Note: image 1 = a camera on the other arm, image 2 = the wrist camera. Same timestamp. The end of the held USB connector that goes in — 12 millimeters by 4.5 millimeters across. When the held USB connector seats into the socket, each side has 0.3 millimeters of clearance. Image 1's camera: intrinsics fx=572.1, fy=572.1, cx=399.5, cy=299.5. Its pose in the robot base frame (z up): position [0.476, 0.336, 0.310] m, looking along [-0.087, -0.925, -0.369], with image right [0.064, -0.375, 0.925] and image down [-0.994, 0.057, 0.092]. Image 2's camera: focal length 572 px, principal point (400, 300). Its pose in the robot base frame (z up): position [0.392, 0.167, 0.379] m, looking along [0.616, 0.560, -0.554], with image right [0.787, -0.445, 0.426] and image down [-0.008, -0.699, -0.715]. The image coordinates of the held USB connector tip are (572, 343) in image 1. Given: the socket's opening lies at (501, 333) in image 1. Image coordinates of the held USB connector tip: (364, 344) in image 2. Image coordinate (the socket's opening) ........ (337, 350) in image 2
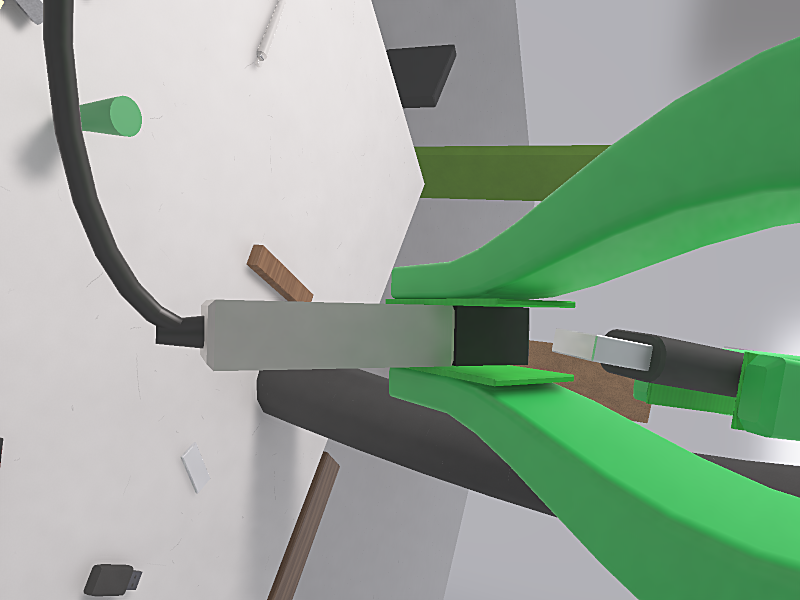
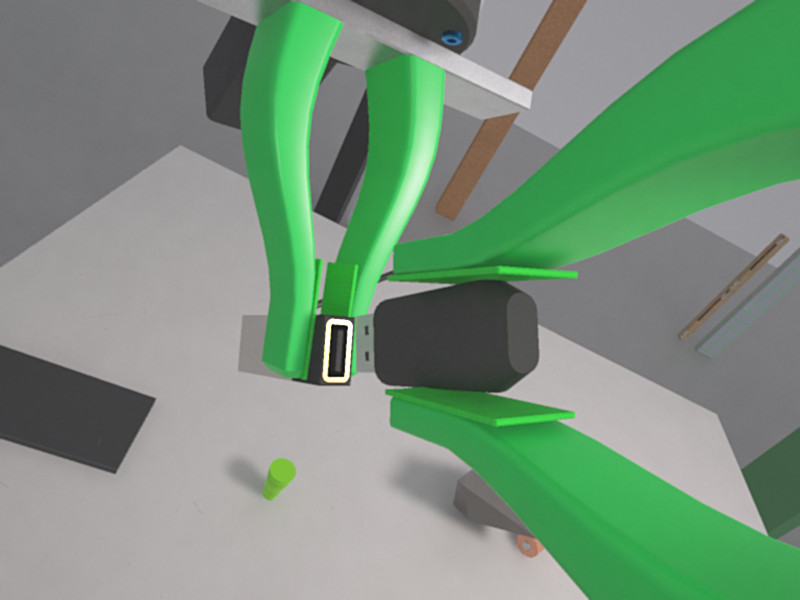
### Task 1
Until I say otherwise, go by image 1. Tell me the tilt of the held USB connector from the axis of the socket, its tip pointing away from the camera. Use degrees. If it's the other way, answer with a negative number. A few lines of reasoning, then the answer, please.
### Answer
Tip at (572, 343)
30 mm back along its center line: (703, 368)
If it were straight, that would be at (697, 343)
The difference has a component of 6.5 px closer to the camera
At about 4.48 px/mm, that's 6.5 / 4.48 = 1.5 mm
Its back end leans asin(1.5 / 30) = 3° that way, so its tip points farther from the camera
So: 3
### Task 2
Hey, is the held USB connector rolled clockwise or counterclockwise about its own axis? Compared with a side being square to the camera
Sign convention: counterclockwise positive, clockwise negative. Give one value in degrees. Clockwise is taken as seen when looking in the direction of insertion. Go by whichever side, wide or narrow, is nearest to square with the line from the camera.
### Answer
1
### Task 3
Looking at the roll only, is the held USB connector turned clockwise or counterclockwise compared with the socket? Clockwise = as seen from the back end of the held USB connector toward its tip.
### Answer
Counterclockwise
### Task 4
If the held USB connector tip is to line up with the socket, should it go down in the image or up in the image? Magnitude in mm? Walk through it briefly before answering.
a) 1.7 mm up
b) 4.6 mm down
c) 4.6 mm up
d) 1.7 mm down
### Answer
Tip at (572, 343), socket at (501, 333)
Gap along the axis ≈ 13.2 mm
Pushed straight in, it lands at (508, 343)
Its miss has a component of 10.3 px down in the image
Scale that way ≈ 5.98 px/mm
Offset = 10.3 / 5.98 = 1.7 mm
So: a
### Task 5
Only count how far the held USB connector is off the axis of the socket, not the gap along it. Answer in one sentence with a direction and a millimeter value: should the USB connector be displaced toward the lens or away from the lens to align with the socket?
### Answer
It should be displaced 1.8 mm away from the lens.
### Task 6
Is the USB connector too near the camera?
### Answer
Yes
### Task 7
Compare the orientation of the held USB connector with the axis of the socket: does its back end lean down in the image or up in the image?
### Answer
Down
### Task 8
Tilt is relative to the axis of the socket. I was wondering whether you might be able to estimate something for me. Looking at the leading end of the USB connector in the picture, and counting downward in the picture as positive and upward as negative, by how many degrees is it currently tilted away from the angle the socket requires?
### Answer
-9°
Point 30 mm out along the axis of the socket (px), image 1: (637, 333)
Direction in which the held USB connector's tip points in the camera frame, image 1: [-0.93, -0.18, -0.32]
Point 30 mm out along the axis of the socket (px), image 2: (420, 357)
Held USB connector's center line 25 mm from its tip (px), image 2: (426, 339)
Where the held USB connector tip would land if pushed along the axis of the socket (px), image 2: (332, 342)
